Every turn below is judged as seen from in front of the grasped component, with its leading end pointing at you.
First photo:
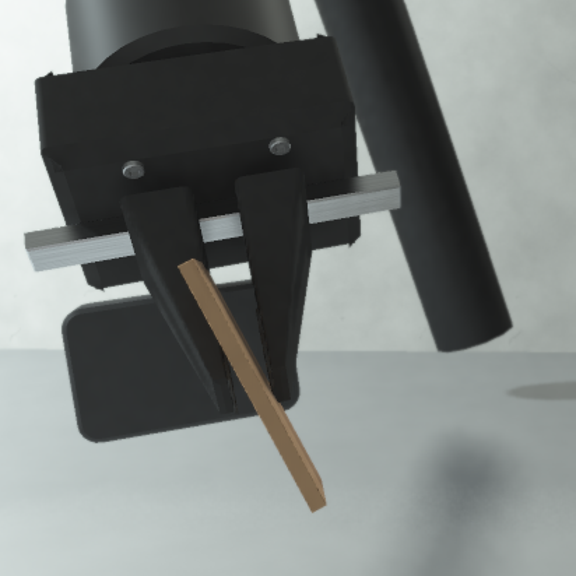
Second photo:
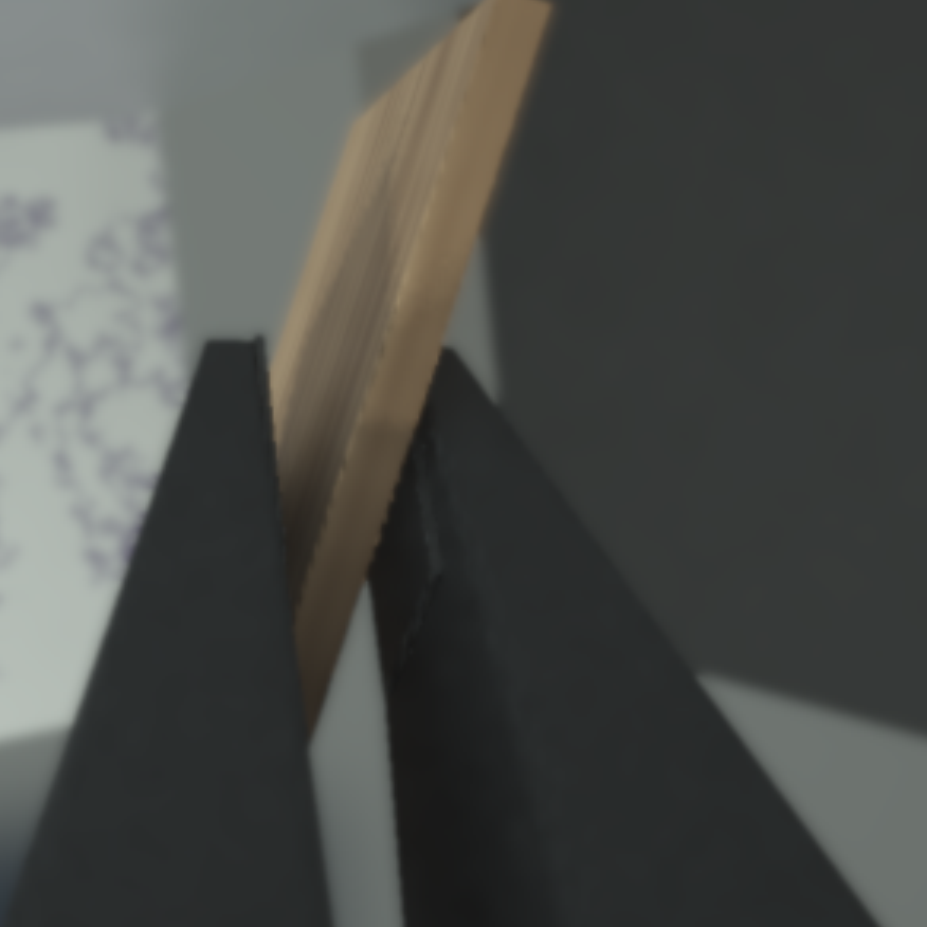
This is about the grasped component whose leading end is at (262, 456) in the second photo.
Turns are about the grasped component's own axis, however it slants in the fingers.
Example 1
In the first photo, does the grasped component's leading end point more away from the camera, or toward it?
Toward
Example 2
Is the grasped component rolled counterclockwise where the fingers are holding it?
Yes
